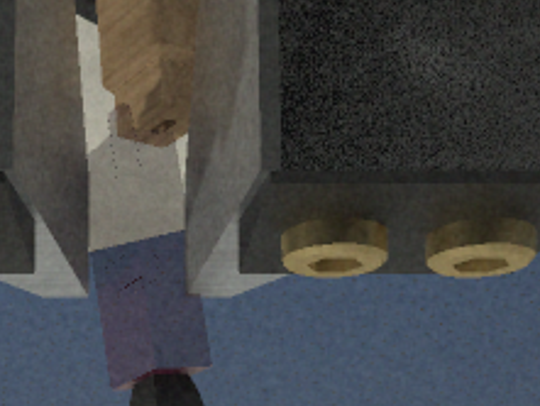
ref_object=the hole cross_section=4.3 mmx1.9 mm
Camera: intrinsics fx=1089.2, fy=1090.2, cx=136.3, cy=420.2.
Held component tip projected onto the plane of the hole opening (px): [118, 103]

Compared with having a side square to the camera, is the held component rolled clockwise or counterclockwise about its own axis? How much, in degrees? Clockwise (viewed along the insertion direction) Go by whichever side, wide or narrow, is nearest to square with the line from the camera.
Unclear from this view: probably between 40° clockwise and 5° clockwise. A closer look or another angle would help.

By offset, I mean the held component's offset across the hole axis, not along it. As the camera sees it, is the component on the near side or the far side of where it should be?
the near side

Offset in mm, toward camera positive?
7.4 mm
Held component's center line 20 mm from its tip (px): [142, 265]
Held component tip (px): [118, 109]

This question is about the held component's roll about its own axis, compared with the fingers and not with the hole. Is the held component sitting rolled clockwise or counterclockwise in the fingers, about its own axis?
Clockwise
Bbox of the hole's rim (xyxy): [150, 119, 176, 133]
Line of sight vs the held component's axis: 66°

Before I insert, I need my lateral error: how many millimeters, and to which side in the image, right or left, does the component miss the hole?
5.5 mm, left

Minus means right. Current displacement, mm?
5.5 mm

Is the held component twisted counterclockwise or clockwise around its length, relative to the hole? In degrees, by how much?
Can't tell exactly from this view: somewhere between 2° clockwise and 33° counterclockwise. I'd look again from closer, or from another side.

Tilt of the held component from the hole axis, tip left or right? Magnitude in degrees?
4° left

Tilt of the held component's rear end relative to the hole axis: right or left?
Right
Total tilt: 5°
